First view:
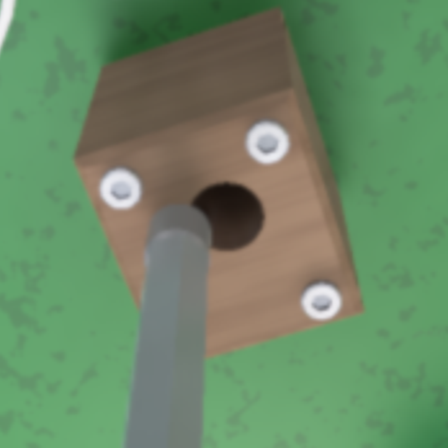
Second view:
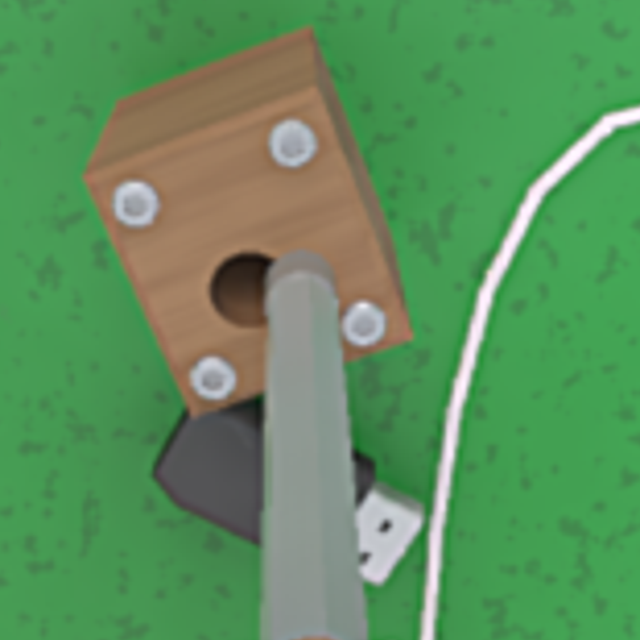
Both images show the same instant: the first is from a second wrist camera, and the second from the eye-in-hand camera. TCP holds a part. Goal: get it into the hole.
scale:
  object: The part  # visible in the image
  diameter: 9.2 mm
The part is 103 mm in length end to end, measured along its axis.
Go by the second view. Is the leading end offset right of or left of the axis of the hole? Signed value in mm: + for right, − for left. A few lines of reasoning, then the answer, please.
Leading end at [301, 280], hole at [250, 290]
Gap along the axis ≈ 1.1 mm
Pushed straight in, it lands at [301, 277]
Its miss has a component of 50.7 px right
Scale that way ≈ 7.52 px/mm
Offset = 50.7 / 7.52 = 6.7 mm
Final answer: 6.7
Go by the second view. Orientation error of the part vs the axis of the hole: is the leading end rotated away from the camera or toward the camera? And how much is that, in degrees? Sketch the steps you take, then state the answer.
If it were straight, the part would be seen about 21° from end-on
It's seen about 21° from end-on
Its tail end leans 21 - 21 = 0°
Final answer: 0 degrees
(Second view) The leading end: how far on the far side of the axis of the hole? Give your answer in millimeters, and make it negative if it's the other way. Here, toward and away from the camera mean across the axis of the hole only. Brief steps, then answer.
The second view: leading end at [301, 280], hole at [250, 290]
The first view: leading end at [179, 230], hole at [226, 217]
Let g be the gap along the axis, d the offset away from the second view's camera, and s the offset to the right in the second view
s ≈ 6.7 mm
In the second view it looks -1.7 mm out along the axis: 0.36 g + 0.93 d - 0.05 s = -1.7
In the first view it looks 1.9 mm out along the axis: 0.42 g - 0.9 d - 0.05 s = 1.9
Solving: g = 1.2 mm, d = -1.9 mm
Final answer: -1.9
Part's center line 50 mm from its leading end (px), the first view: [161, 435]
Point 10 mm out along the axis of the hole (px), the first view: [226, 248]
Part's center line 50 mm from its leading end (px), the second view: [307, 456]
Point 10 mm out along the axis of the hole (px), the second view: [248, 318]
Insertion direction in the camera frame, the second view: [-0.02, -0.47, 0.88]
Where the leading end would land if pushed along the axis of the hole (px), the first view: [179, 226]
